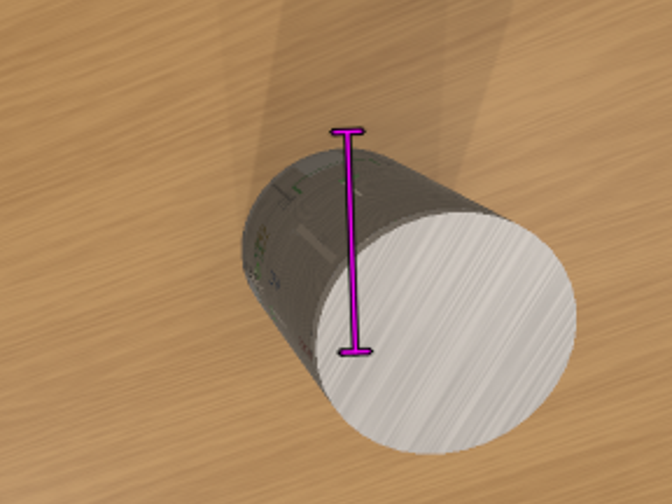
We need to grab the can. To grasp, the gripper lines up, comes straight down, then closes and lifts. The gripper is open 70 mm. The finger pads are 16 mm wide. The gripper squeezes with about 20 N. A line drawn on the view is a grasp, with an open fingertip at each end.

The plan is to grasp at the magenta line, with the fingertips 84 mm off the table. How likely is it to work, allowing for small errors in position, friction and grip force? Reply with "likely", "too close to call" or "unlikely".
unlikely
